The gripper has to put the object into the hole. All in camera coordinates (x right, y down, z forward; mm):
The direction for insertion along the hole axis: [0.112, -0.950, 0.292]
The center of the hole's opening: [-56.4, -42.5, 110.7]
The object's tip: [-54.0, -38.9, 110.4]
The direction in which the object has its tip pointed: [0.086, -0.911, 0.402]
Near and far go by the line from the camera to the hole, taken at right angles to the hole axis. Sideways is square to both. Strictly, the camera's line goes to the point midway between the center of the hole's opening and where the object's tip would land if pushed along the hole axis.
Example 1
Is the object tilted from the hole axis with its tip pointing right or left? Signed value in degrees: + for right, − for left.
3
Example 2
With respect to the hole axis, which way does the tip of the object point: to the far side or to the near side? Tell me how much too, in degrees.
far side, 6°
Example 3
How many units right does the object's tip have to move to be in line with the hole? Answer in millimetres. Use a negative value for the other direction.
-3
